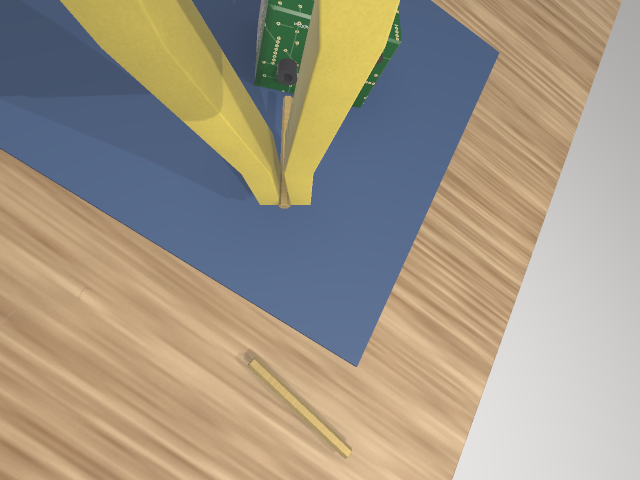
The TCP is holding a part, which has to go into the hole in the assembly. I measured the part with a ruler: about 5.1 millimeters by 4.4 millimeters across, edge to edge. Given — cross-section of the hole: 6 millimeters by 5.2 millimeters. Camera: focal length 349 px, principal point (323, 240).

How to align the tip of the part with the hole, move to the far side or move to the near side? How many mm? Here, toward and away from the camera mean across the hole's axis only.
Far side, 1.2 mm

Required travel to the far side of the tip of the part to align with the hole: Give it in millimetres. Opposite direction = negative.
1.2

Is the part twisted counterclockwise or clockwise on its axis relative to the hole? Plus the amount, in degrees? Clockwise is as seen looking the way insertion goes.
Hard to tell from this view: probably between 2° counterclockwise and 33° counterclockwise. A closer look or another angle would help.

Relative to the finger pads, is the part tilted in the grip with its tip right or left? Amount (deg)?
0°
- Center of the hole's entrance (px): (287, 78)
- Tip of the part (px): (288, 98)
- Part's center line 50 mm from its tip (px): (284, 193)
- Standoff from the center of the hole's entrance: 13.1 mm
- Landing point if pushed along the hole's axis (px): (289, 76)
